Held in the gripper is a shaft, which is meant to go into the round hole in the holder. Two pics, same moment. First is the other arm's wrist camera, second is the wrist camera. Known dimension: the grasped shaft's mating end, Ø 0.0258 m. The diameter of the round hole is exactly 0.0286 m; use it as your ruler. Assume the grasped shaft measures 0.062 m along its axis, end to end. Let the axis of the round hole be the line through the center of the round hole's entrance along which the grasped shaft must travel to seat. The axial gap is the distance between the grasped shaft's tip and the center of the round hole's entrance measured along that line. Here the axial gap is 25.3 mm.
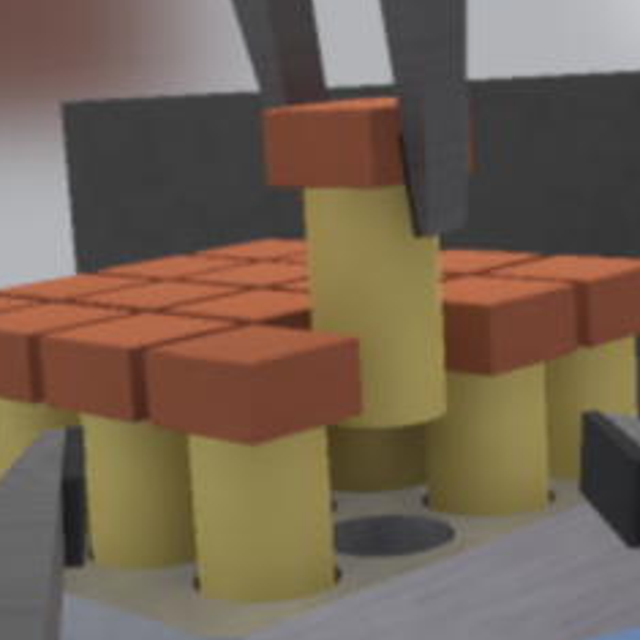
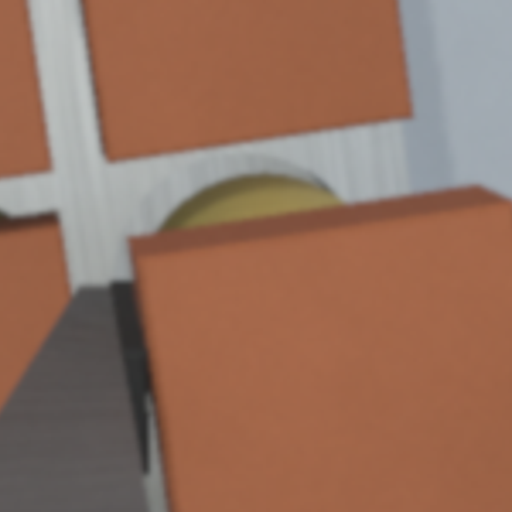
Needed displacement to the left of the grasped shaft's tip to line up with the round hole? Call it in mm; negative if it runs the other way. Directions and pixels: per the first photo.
0.8
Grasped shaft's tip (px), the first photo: (381, 412)
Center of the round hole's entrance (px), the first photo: (384, 535)
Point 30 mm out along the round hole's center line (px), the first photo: (376, 391)
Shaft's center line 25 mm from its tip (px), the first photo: (375, 289)
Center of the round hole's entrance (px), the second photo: (240, 280)
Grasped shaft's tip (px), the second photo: (262, 301)
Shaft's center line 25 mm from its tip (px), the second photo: (292, 340)
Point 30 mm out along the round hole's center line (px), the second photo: (271, 321)
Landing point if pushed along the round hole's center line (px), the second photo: (237, 268)
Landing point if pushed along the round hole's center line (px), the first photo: (388, 533)
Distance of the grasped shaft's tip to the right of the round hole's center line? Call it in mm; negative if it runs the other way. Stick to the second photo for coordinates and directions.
-0.4
